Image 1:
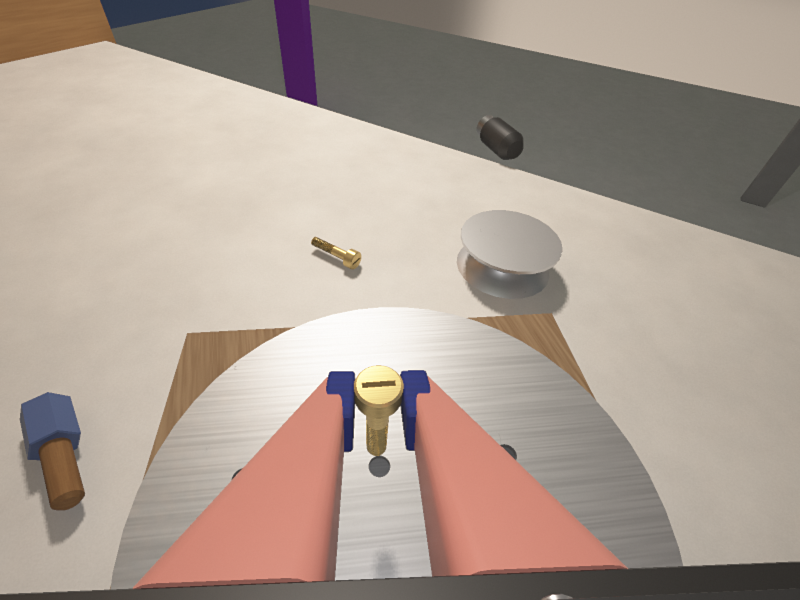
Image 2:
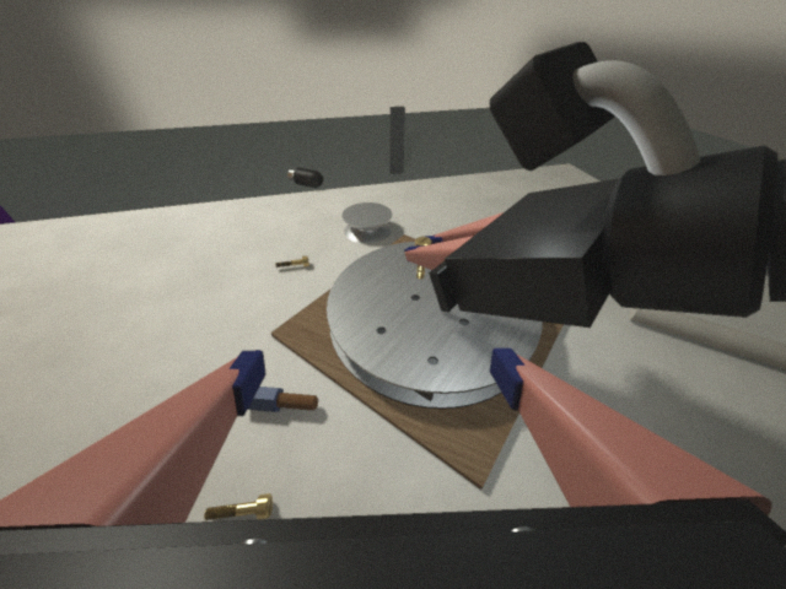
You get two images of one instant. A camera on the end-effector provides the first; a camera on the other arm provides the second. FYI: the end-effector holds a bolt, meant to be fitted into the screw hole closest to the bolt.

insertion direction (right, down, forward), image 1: [-0.05, 0.69, 0.72]
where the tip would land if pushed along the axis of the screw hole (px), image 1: (375, 479)
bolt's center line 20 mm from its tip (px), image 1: (377, 411)
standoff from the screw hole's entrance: 24.8 mm
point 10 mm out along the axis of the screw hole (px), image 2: (416, 288)
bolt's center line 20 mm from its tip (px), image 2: (422, 255)

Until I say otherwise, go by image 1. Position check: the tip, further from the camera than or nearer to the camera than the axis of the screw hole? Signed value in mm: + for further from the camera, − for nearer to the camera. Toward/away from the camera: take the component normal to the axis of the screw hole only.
-4.4

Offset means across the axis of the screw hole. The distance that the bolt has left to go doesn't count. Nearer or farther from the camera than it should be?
nearer
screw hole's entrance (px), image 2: (415, 297)
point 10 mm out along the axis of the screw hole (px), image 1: (380, 453)
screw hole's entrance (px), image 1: (379, 466)
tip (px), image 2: (420, 277)
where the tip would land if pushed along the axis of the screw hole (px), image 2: (418, 301)
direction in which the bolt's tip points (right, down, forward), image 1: [-0.05, 0.69, 0.72]
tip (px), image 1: (376, 446)
